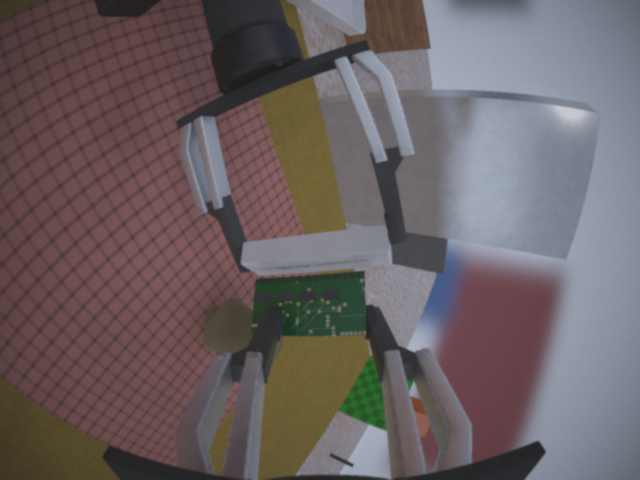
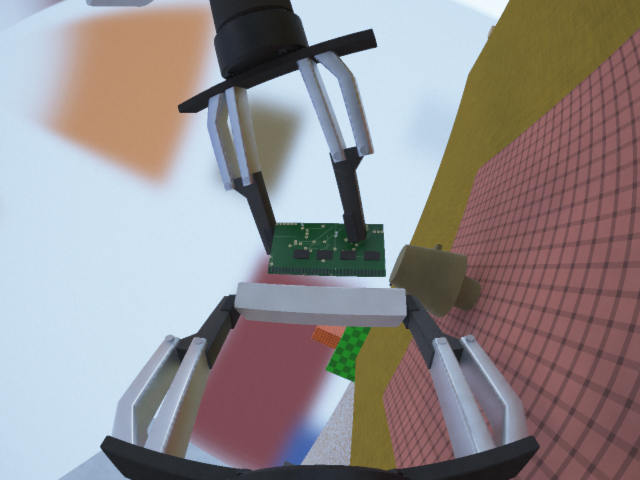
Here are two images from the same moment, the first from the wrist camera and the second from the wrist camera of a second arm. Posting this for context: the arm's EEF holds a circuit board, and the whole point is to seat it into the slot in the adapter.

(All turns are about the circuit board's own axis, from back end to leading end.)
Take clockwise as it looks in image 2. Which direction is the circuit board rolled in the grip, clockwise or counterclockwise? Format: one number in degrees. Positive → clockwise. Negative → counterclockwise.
17

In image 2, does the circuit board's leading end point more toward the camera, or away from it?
toward

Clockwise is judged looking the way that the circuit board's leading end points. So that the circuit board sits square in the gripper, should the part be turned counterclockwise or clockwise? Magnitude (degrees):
clockwise, 17°
